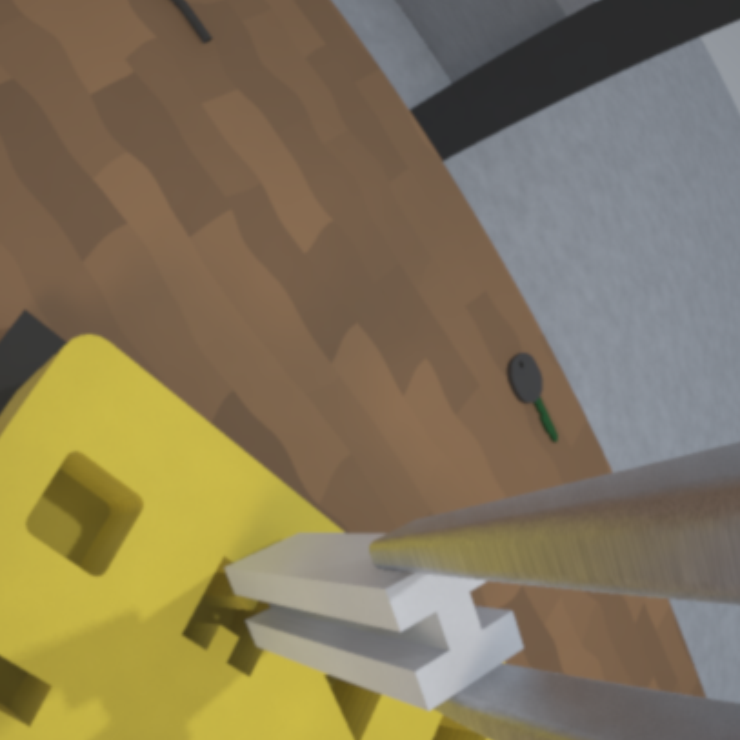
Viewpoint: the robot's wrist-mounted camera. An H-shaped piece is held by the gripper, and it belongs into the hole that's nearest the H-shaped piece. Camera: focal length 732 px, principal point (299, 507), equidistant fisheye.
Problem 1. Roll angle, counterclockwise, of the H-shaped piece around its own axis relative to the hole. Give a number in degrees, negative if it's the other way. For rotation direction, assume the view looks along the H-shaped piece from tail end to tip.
-34
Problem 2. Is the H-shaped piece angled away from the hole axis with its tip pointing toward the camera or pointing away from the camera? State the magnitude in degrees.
away, 10°
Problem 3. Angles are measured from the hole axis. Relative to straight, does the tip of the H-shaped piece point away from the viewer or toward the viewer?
away
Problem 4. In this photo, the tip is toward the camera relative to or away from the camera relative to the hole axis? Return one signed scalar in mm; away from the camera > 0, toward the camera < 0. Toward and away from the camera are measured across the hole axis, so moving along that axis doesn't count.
9.6
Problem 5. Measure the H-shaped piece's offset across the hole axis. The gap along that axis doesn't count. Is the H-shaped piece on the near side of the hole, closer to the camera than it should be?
No
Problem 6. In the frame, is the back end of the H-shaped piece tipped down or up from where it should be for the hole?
down
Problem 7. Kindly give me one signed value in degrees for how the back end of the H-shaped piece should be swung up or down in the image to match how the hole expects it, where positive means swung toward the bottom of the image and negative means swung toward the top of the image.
-3°
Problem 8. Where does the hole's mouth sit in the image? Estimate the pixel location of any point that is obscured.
(236, 617)
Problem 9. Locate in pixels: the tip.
(277, 589)
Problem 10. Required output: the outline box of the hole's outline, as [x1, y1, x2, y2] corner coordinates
[181, 561, 288, 673]
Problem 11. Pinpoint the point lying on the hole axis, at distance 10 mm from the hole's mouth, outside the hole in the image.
(256, 619)
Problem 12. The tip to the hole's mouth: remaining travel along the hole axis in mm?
4.2 mm
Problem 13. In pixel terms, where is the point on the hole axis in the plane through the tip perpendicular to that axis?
(244, 618)
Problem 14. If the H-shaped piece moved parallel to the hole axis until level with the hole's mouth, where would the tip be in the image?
(269, 588)
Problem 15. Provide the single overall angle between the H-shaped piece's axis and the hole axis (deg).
10°
